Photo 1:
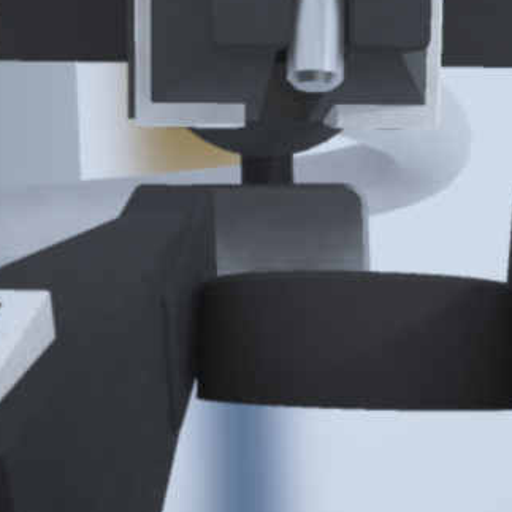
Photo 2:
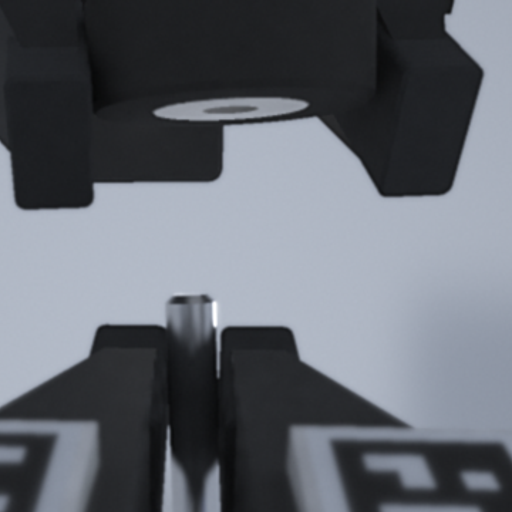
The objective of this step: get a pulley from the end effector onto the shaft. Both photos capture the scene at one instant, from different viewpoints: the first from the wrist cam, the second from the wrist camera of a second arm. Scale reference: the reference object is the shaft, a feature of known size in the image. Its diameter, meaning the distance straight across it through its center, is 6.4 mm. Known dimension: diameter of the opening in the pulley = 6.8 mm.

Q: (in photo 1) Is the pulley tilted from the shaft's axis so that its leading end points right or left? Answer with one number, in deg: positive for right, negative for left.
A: 0
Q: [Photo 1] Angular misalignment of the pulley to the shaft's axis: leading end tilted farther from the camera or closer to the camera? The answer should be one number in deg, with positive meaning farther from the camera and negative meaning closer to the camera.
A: 0
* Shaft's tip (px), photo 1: (314, 86)
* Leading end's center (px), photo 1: (360, 285)
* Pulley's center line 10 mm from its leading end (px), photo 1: (358, 379)
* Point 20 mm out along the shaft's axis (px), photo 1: (309, 265)
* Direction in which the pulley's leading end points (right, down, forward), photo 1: [0.03, -0.99, 0.17]
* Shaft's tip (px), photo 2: (190, 293)
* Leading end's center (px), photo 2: (230, 110)
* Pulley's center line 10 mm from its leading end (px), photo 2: (228, 24)
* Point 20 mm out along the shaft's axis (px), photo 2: (185, 128)
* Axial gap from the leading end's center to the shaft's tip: 22.0 mm
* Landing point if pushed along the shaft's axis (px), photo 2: (234, 292)
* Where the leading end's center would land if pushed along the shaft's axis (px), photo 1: (364, 87)
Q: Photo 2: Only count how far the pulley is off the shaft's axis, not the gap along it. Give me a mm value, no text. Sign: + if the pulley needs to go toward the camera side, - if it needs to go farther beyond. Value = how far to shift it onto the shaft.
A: 0.9
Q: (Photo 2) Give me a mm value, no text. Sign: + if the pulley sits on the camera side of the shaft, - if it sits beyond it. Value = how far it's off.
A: -0.9
